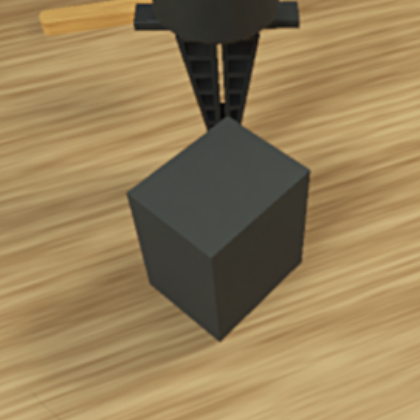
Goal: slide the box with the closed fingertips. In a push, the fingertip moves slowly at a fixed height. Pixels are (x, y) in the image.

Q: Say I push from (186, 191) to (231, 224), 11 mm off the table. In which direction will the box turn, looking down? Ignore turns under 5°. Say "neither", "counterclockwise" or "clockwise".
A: clockwise

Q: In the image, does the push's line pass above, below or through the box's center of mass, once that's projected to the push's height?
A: Above it

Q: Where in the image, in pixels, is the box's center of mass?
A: (223, 231)

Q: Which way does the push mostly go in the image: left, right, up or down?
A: right
